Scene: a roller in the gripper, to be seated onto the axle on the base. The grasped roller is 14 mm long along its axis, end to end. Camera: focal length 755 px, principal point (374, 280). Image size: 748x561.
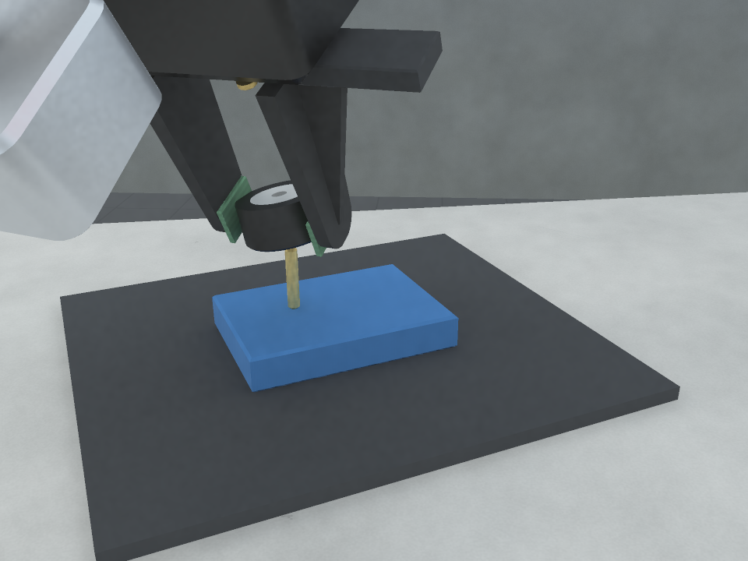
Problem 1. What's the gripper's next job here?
Swing the roller's top 11 degrees right, pivoting on its bottom. Shift the roller 7 mm farther from the camera. Then guide it straight on.
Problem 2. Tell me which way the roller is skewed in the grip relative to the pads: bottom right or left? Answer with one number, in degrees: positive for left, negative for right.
-10
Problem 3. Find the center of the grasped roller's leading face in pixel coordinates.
(289, 234)
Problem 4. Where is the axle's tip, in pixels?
(290, 247)
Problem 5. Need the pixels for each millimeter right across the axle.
3.0
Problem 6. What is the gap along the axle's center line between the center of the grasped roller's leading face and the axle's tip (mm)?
7 mm
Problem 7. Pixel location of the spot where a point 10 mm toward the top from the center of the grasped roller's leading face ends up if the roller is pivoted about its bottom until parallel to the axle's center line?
(288, 204)
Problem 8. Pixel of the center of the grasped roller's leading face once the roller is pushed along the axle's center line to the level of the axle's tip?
(290, 256)
